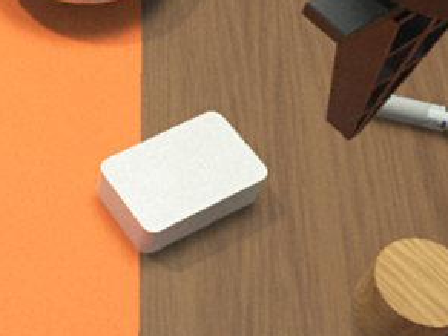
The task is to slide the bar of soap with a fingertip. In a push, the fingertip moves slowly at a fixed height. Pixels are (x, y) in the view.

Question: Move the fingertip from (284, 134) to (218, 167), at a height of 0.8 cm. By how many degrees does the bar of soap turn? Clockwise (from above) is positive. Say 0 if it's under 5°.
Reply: 0
